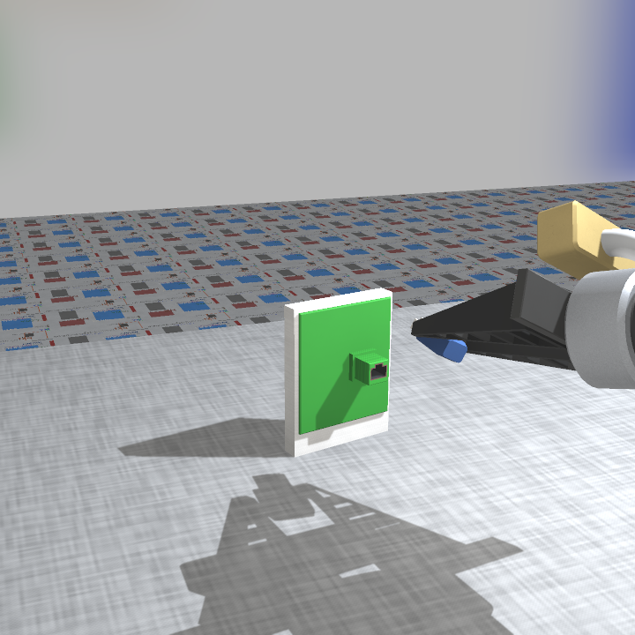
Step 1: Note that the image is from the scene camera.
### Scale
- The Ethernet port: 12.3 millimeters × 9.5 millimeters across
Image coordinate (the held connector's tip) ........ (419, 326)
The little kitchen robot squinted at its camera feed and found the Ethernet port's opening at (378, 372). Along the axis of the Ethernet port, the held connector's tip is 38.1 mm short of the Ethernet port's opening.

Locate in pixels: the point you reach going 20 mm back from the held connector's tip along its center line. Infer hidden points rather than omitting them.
(433, 336)
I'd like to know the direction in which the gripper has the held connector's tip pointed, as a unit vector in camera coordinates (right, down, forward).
[-0.31, -0.29, 0.90]
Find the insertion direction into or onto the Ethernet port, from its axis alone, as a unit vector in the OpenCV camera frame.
[-0.55, -0.25, 0.80]
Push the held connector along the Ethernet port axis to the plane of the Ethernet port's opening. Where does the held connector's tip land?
(381, 311)
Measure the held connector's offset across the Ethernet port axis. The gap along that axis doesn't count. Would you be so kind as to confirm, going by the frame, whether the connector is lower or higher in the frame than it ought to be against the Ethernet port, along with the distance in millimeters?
Higher, 37.6 mm
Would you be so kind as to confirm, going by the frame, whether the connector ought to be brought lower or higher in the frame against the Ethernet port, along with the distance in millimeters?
Lower, 37.6 mm
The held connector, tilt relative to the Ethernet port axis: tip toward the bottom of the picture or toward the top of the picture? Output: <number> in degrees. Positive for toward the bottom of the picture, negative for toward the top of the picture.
-8
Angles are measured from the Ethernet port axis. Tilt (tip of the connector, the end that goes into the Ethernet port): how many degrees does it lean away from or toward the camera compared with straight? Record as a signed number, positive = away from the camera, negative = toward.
13°
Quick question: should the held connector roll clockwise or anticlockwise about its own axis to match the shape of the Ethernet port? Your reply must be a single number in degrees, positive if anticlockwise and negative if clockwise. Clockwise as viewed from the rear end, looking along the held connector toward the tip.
+27
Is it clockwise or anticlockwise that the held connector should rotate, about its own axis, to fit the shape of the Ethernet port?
Anticlockwise
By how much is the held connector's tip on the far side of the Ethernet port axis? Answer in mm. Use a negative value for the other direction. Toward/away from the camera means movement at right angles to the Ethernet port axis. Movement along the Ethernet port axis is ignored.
-19.3
